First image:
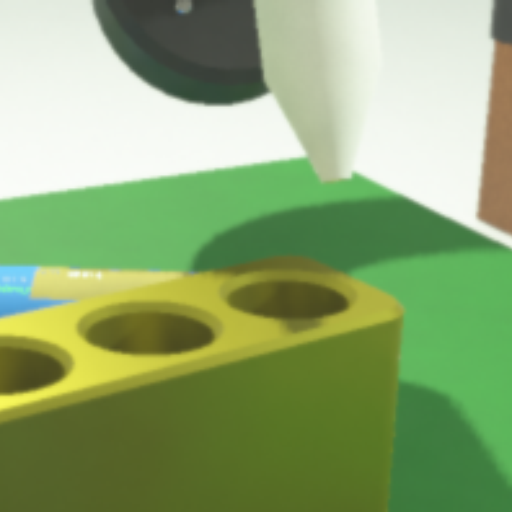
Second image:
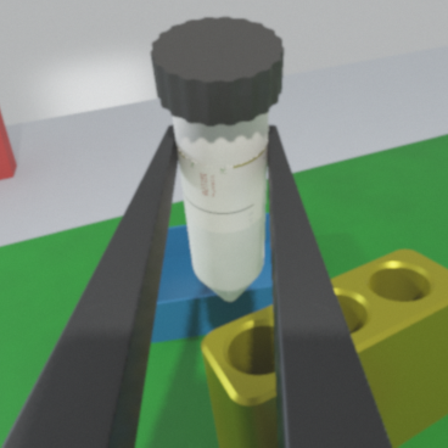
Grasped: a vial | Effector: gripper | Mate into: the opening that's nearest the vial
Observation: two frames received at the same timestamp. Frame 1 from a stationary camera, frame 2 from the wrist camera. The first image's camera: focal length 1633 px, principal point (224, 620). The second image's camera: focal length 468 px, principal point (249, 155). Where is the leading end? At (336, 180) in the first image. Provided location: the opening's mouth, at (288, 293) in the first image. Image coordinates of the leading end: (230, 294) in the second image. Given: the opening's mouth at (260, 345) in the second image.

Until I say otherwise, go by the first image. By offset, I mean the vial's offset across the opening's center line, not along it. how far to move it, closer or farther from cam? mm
closer, 2 mm

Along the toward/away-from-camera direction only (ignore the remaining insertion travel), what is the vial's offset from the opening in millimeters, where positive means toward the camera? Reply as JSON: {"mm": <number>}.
{"mm": -2}
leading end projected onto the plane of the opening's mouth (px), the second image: (237, 346)

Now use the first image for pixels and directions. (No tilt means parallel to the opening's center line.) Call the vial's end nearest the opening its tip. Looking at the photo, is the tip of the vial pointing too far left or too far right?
It's pointing too far right.

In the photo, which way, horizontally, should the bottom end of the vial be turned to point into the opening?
Left
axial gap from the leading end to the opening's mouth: 27 mm
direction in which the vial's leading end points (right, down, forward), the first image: [0.14, 0.97, 0.18]
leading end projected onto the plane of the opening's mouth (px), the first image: (329, 293)

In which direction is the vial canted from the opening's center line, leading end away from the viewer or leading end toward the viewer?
toward

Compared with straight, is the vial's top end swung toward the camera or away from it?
The top end is swung away from the camera.
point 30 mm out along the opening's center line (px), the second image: (253, 287)
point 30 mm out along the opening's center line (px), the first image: (293, 169)
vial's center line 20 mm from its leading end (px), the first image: (325, 91)
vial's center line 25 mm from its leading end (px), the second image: (228, 257)
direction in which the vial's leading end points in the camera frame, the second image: [0.00, 0.75, 0.67]

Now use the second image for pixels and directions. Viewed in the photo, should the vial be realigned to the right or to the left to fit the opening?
Right

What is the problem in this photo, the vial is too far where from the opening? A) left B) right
A
